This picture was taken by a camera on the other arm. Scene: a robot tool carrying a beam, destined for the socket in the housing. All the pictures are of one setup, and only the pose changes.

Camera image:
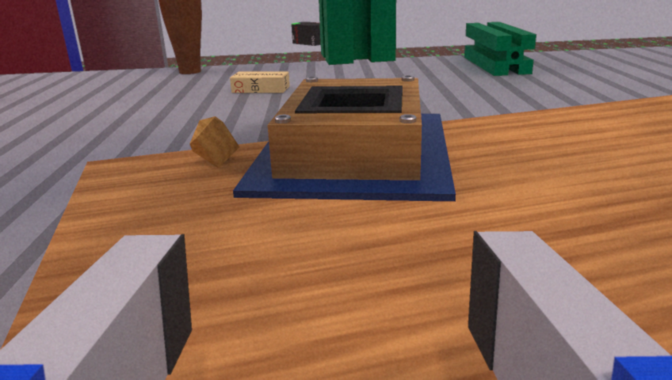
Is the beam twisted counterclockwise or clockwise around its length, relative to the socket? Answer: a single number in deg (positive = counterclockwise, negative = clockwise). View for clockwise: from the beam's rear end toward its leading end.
14.8

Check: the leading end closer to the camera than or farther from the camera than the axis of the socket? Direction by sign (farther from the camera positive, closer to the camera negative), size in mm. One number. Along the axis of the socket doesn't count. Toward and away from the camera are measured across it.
1.9

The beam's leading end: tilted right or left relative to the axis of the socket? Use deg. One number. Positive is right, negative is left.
0.0

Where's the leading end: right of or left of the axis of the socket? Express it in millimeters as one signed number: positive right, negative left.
2.4

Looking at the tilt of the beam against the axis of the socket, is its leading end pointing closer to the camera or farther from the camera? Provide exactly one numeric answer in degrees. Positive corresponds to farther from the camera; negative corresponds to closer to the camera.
-0.1

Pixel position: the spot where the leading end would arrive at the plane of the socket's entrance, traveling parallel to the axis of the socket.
(357, 96)

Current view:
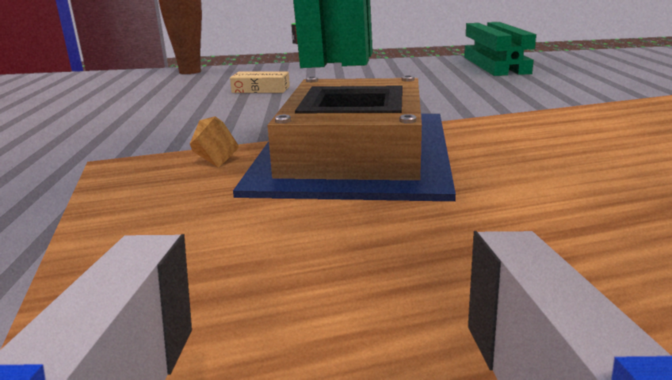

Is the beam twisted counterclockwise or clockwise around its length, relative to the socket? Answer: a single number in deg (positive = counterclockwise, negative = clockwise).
-1.9

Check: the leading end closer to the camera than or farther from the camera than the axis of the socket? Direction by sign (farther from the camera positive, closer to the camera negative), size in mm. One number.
2.8

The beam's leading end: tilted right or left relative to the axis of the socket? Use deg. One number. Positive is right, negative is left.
2.2

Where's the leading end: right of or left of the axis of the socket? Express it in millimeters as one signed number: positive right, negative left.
-6.3

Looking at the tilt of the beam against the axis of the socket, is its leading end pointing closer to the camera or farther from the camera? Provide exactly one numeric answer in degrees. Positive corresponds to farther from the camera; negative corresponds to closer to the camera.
0.4

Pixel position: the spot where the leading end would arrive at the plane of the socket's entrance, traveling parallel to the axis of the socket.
(339, 96)

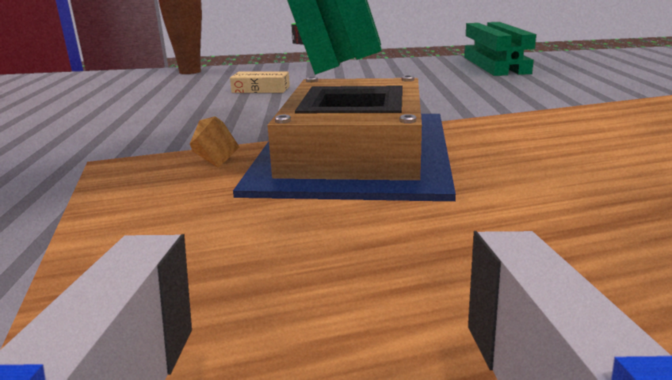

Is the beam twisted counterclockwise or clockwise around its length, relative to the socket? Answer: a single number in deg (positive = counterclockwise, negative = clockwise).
3.4

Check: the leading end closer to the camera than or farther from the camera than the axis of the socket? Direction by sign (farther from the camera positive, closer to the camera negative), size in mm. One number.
-7.1

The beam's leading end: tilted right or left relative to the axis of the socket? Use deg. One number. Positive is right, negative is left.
17.9

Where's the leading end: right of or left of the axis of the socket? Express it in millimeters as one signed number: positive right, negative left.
-1.0

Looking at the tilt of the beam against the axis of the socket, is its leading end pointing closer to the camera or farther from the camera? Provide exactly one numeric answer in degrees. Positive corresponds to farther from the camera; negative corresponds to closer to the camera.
-1.8

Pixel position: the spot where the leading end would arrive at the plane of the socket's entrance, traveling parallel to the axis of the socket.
(350, 101)

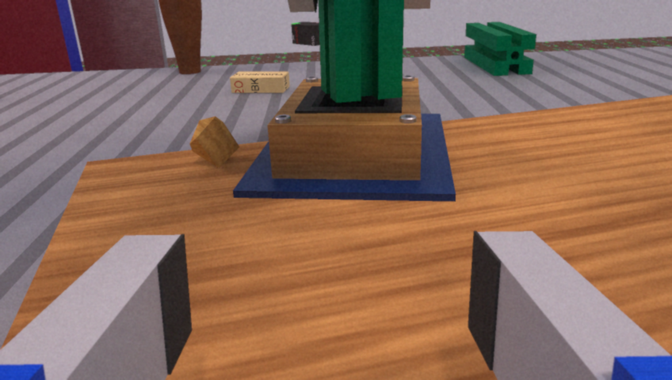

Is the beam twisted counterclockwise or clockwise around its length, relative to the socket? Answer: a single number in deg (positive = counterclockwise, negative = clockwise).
21.1

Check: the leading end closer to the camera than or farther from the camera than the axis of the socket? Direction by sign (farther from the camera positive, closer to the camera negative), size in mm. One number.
-6.1

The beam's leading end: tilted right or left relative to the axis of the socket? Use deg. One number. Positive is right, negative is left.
-0.7

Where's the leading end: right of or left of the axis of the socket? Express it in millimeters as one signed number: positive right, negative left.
3.5

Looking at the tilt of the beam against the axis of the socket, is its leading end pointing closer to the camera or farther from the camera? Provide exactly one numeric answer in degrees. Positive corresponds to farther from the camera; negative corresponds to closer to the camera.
-1.5

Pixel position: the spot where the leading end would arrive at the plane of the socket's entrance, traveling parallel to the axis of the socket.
(360, 100)

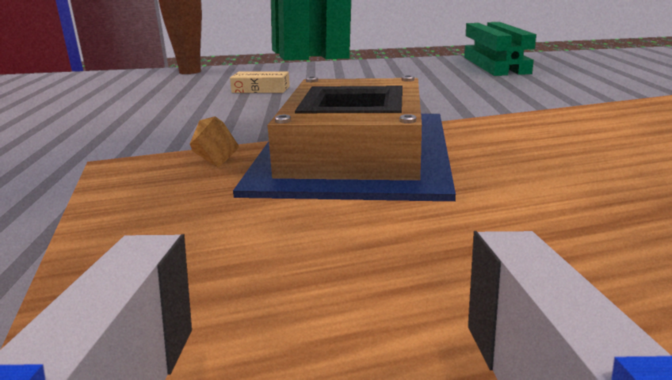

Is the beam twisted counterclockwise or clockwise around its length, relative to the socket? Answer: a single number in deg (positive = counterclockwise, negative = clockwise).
23.4

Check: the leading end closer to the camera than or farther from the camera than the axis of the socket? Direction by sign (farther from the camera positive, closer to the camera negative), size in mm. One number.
4.2

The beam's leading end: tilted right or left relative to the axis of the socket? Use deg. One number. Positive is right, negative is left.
-3.3

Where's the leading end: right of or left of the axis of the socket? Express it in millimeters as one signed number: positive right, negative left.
-19.5

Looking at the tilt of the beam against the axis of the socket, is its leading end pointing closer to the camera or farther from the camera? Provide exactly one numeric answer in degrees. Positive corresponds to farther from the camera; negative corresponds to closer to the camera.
-0.7

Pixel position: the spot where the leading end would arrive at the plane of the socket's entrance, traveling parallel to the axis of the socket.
(311, 96)

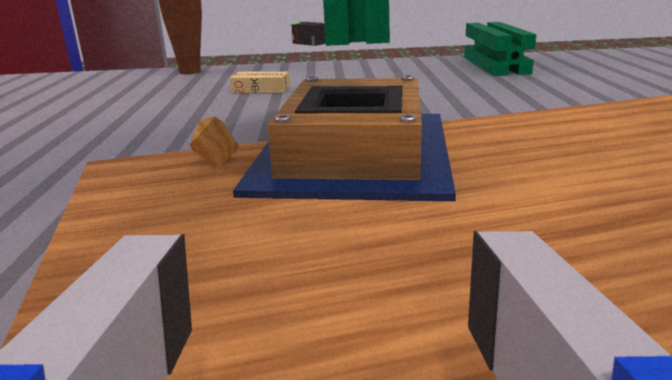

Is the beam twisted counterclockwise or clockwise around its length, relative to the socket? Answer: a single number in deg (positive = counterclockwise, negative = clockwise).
3.1

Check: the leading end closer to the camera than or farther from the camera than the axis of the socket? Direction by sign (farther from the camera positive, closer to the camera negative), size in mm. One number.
20.5

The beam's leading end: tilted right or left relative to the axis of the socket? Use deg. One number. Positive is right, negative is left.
1.1

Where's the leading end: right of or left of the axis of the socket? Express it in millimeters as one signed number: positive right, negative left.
3.5

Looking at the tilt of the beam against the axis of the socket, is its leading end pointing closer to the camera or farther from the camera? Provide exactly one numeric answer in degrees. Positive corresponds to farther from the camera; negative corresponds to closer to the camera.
-1.9

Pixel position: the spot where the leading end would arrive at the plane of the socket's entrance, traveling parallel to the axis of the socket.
(359, 87)

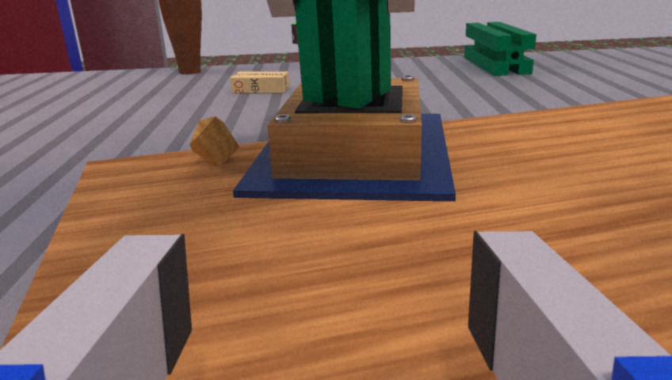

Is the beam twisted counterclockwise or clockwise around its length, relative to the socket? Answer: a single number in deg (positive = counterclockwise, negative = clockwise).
-25.1

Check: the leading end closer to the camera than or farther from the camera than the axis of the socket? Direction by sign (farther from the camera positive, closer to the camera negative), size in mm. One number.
-5.2

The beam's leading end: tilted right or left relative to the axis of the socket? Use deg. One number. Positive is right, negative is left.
1.1

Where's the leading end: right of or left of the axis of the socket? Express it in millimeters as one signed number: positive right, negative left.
-2.2

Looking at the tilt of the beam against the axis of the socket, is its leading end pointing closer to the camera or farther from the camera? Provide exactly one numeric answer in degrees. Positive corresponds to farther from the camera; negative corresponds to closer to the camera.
3.2

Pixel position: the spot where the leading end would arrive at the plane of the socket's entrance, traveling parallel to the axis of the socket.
(347, 100)

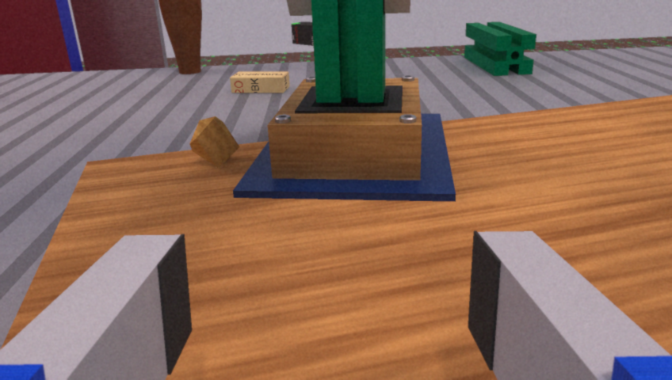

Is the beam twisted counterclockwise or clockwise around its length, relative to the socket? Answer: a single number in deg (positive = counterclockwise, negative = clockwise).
0.0

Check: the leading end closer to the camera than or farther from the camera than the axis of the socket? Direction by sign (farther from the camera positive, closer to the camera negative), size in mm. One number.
0.0

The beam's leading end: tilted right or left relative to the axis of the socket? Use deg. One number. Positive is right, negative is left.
0.0

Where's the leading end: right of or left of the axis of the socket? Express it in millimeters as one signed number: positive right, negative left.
0.0

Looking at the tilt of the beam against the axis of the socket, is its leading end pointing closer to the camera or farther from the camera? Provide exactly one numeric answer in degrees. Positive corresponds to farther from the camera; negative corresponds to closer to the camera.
0.0

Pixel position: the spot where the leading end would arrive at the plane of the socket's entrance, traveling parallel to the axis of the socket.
(352, 97)
